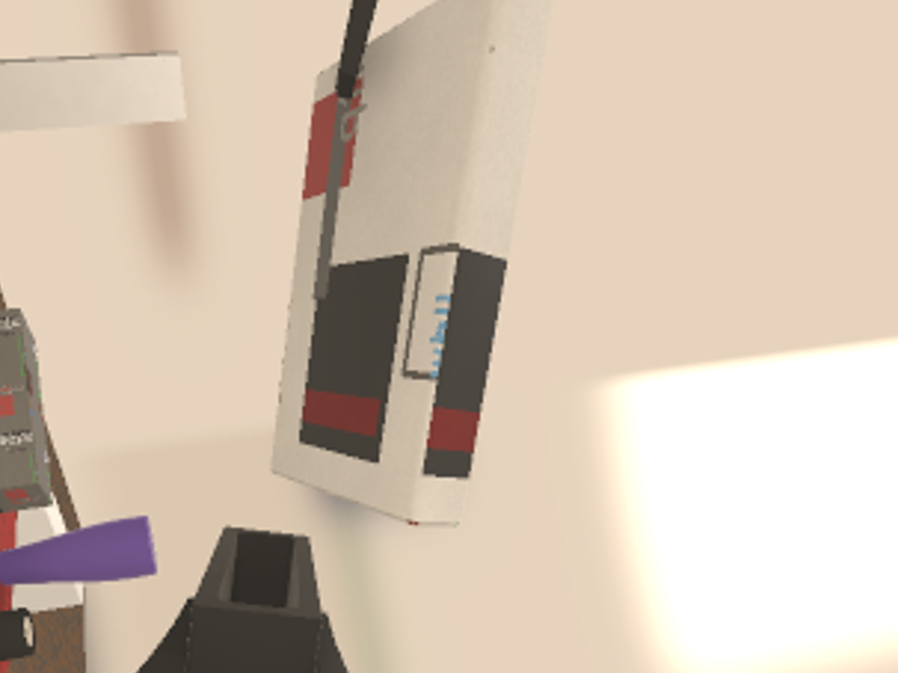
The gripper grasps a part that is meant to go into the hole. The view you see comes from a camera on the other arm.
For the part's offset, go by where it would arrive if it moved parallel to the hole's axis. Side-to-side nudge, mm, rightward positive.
-17.7 mm
